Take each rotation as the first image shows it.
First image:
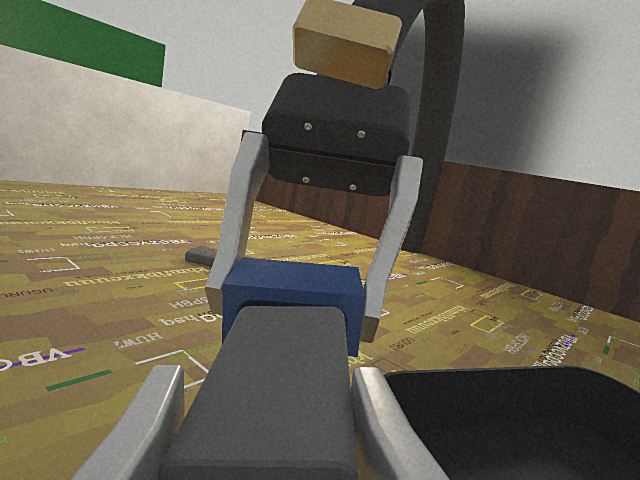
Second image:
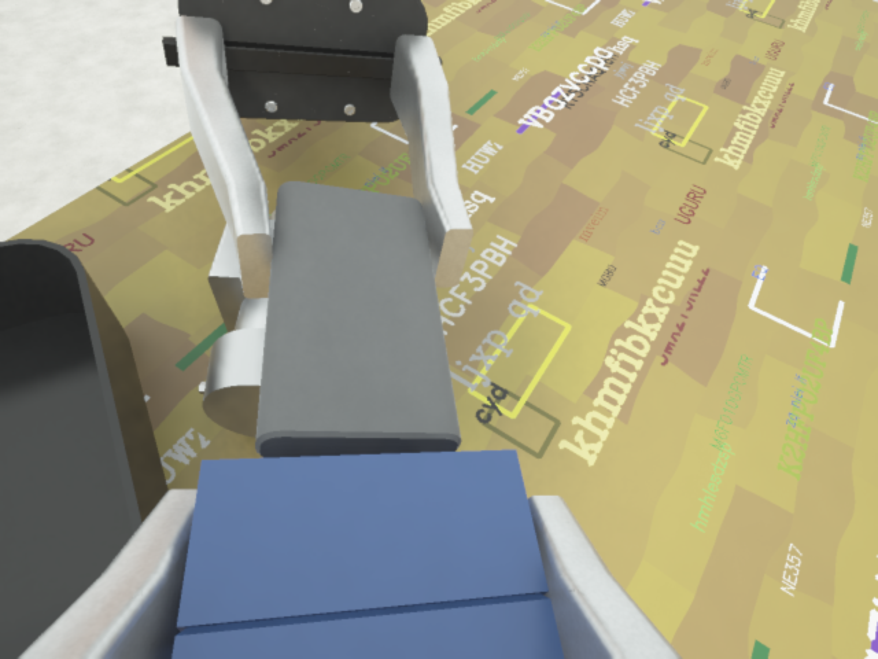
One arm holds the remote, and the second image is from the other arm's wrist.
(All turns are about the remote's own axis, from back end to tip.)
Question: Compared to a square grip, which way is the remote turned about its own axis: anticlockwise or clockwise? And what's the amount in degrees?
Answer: 5 deg anticlockwise
